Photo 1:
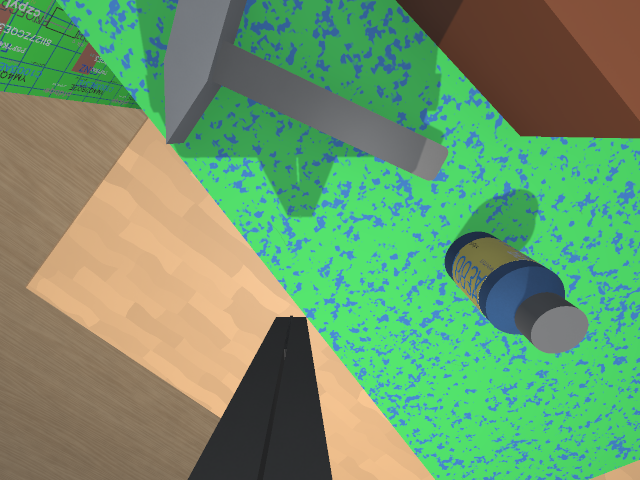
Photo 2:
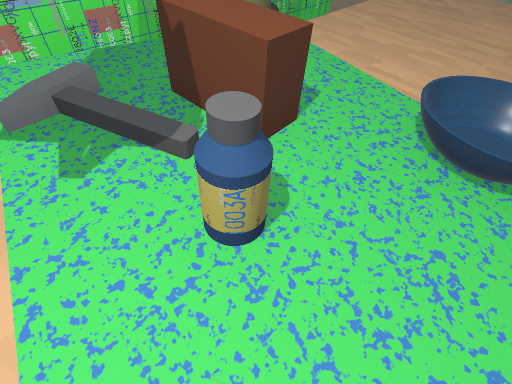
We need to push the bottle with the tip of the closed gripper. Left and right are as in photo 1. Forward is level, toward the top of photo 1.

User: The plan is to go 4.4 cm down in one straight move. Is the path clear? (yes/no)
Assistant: yes
